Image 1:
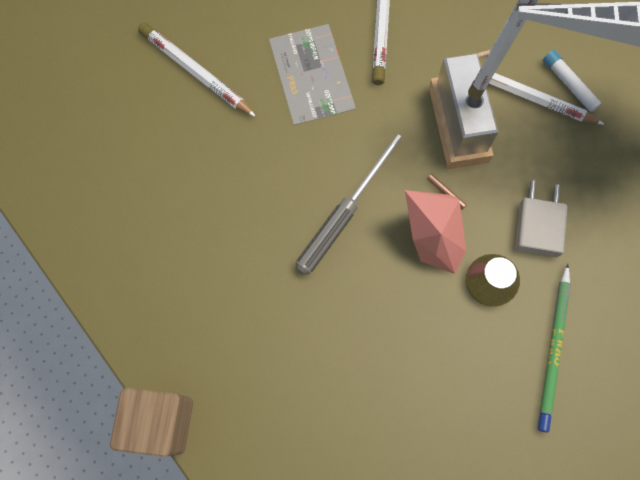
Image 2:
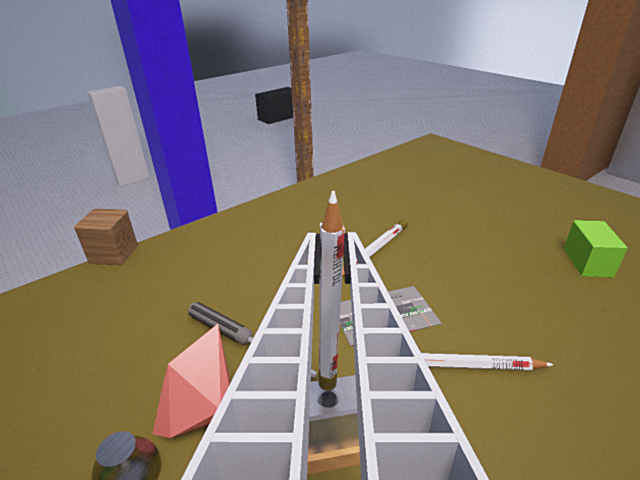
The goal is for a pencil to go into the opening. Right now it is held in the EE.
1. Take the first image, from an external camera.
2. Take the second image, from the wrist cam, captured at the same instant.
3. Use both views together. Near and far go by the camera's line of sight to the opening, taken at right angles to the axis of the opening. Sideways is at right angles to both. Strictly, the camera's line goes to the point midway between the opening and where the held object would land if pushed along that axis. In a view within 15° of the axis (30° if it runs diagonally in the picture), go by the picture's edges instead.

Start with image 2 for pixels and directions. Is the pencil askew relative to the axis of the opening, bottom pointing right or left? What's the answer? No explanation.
Left

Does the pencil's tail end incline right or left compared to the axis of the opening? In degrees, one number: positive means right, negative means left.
2

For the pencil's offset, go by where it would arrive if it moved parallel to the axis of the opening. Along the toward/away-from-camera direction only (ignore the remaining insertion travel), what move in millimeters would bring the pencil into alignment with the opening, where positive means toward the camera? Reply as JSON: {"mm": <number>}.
{"mm": 2}

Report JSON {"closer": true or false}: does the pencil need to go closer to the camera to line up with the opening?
{"closer": true}

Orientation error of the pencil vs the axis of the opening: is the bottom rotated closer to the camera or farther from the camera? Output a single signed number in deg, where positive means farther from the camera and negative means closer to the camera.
5

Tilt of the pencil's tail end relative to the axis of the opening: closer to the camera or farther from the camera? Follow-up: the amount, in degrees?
Closer, 5 degrees
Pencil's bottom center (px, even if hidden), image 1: (474,93)
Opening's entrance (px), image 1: (474,100)
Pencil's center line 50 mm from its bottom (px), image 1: (497,54)
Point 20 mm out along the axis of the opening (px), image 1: (480,86)
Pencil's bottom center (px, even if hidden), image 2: (327,383)
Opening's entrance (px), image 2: (328,398)
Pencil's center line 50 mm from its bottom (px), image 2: (329,328)
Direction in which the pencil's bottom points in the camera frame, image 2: [-0.01, 0.77, 0.63]
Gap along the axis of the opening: 11 mm
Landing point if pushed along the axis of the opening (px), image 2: (327,394)
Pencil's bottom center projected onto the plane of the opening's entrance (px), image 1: (471,100)
